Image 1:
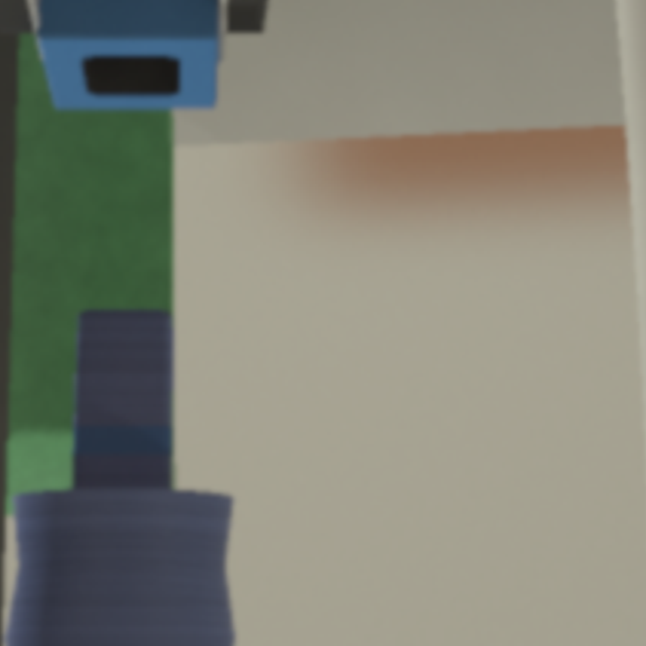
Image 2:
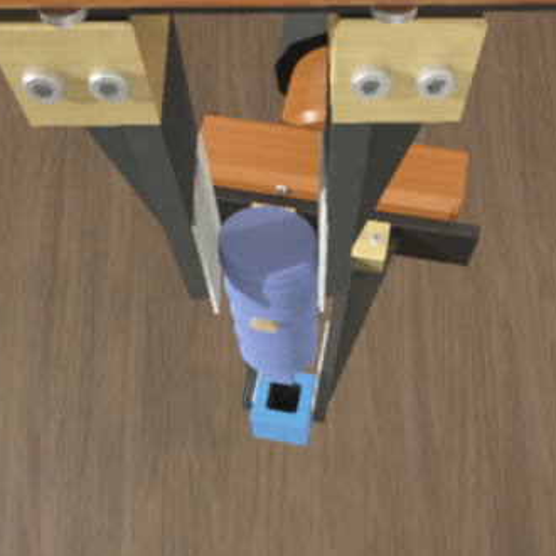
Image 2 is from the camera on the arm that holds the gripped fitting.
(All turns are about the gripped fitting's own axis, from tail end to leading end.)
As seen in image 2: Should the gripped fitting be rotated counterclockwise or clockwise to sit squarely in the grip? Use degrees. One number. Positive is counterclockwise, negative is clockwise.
11

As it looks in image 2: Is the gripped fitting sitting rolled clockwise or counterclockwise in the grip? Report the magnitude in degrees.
Clockwise, 11 degrees

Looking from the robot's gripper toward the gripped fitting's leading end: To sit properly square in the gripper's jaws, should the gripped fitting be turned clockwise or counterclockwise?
Counterclockwise

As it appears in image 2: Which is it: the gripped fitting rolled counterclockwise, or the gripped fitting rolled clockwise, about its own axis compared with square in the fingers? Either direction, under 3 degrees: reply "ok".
Clockwise
